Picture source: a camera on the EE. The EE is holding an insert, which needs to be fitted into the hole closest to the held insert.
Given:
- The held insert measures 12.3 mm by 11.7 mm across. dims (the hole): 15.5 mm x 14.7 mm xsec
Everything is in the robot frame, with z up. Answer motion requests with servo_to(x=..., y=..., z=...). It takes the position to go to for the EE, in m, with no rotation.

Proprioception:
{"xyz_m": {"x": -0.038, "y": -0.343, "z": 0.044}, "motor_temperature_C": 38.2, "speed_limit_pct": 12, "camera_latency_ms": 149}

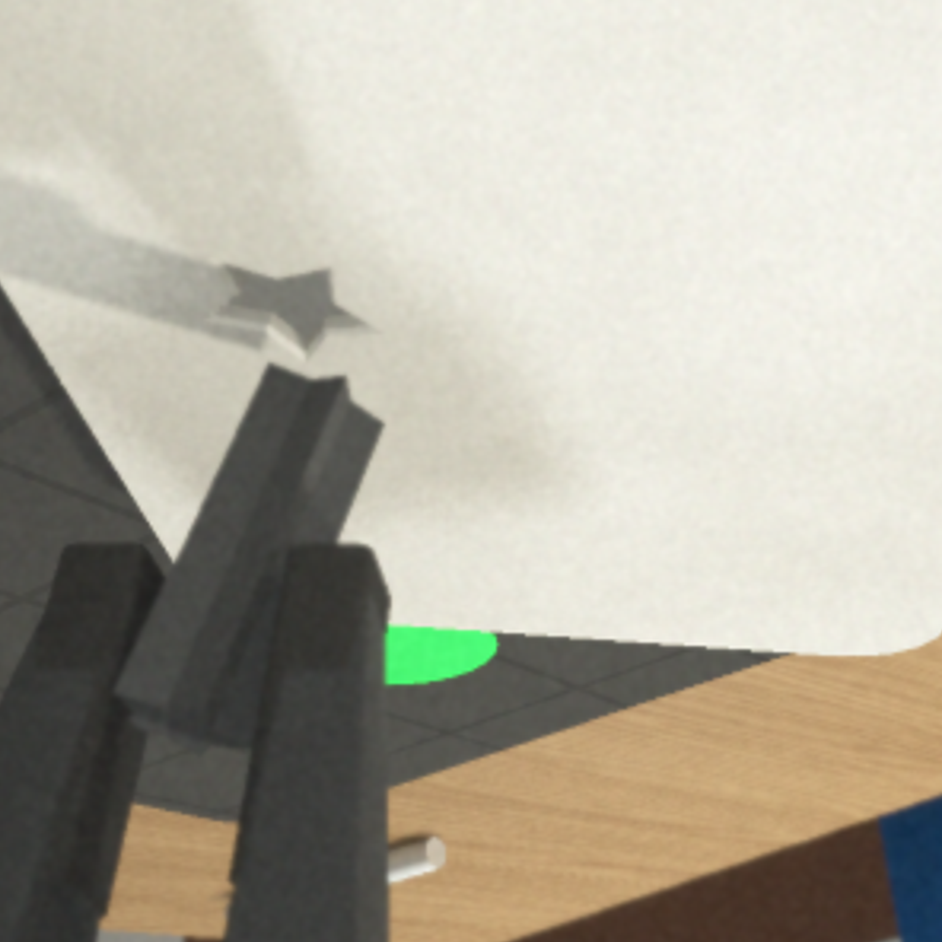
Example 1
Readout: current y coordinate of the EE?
-0.343 m
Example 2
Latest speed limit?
12%
